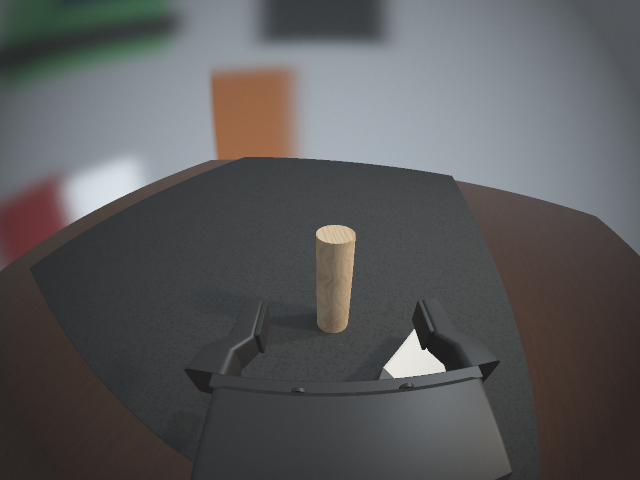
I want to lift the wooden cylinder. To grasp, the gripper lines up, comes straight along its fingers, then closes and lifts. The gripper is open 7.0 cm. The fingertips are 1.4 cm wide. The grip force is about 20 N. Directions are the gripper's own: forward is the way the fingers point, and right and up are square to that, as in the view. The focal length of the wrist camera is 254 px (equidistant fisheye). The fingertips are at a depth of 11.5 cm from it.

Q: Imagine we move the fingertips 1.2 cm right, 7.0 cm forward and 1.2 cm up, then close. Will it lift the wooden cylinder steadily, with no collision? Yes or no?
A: No
